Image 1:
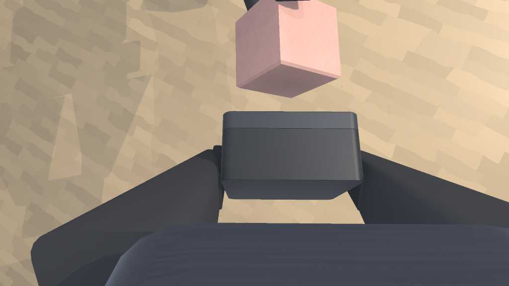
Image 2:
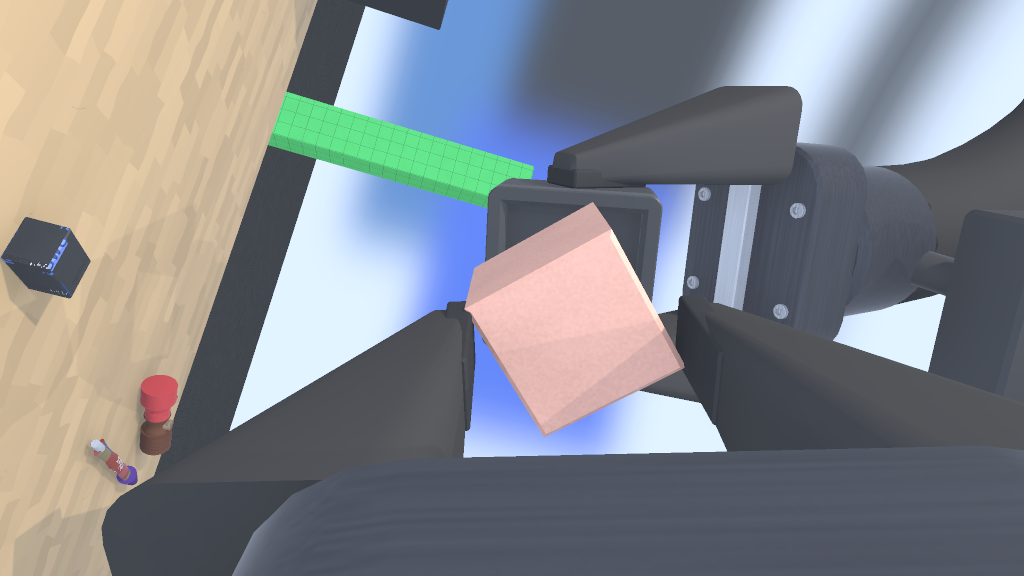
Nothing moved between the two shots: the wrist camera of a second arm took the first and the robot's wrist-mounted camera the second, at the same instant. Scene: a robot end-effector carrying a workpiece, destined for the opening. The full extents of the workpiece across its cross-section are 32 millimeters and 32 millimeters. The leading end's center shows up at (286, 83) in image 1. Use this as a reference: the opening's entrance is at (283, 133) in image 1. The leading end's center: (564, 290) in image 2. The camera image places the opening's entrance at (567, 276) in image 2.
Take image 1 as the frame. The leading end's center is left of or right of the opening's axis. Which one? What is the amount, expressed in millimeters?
right, 2 mm

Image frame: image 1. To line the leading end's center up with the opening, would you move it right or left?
left

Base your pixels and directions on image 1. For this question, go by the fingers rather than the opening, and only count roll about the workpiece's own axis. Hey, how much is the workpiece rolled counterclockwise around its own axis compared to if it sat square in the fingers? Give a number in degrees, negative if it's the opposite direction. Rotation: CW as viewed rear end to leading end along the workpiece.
+28

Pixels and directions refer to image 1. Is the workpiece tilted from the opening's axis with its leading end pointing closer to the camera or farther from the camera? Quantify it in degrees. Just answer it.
farther, 8°

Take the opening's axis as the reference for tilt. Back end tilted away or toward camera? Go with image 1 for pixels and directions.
toward

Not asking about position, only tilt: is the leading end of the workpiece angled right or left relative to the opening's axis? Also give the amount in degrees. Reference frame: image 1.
right, 1°

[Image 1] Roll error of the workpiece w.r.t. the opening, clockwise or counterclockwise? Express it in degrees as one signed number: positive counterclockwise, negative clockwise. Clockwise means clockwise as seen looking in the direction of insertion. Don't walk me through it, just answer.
+33

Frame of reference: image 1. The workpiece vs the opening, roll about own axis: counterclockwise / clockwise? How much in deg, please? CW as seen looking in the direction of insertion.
counterclockwise, 33°
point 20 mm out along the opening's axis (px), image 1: (282, 89)
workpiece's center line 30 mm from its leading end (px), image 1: (284, 19)
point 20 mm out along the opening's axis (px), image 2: (563, 295)
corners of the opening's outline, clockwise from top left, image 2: (505, 204), (643, 214), (629, 345), (498, 332)
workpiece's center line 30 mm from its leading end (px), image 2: (575, 334)
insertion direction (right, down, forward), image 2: [0.15, -0.25, 0.96]
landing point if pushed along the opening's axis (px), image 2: (569, 269)
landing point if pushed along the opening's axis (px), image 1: (288, 133)
